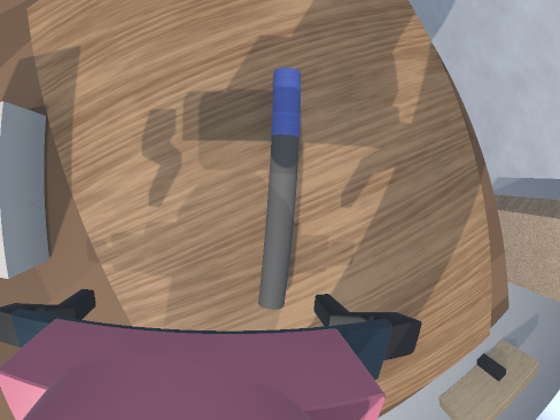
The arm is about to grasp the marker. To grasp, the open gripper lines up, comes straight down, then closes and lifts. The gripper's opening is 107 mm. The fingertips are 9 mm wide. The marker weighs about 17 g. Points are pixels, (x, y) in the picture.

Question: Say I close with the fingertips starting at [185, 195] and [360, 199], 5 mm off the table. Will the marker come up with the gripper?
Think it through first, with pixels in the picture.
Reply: Way in: clear.
The fingers overlap it by 11 mm from their tips.
Width at the pads: 15 mm
Once gripped, the pads press on it head-on.
Weight: about 17 g
Center of mass: [282, 188], 5 mm horizontally from the middle of where it's gripped
The pads can hold that.
Answer: Yes.
